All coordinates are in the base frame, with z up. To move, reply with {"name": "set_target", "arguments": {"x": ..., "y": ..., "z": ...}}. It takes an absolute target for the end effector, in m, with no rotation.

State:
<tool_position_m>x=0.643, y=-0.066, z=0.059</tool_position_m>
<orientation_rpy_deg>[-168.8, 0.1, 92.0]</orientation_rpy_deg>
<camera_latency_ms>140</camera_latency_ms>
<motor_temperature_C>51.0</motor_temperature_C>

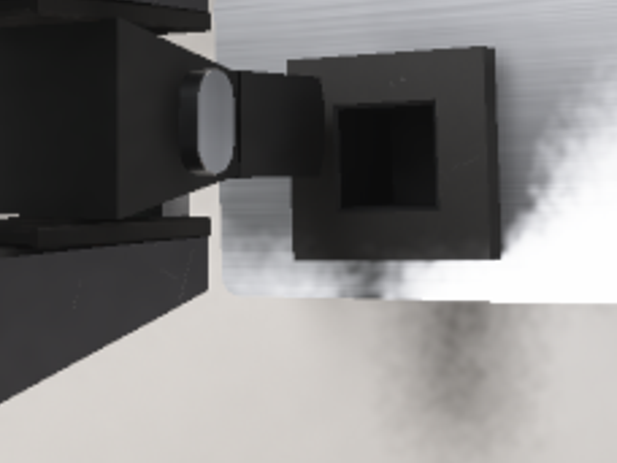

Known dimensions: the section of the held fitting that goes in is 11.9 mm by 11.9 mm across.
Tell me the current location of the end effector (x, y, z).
x=0.643, y=-0.066, z=0.059
